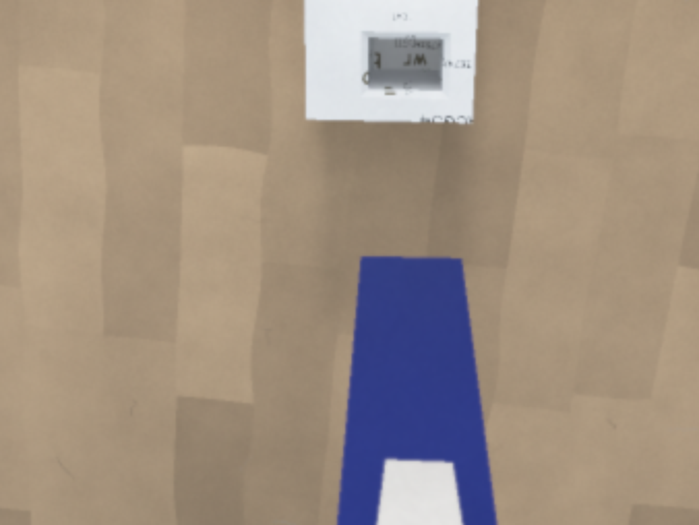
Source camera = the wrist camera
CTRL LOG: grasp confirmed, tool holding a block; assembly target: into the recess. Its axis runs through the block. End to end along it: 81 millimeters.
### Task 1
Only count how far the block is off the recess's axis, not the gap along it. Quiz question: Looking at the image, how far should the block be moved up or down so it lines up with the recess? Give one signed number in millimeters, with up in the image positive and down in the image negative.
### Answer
+28 mm
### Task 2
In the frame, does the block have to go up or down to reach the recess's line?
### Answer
It has to go up in the frame.
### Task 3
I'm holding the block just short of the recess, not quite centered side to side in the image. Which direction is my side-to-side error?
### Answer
Rightward.
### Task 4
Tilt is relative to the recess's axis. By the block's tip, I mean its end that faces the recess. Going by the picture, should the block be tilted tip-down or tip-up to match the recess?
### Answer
tip-down
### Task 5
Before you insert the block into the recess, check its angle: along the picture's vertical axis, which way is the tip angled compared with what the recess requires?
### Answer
Up
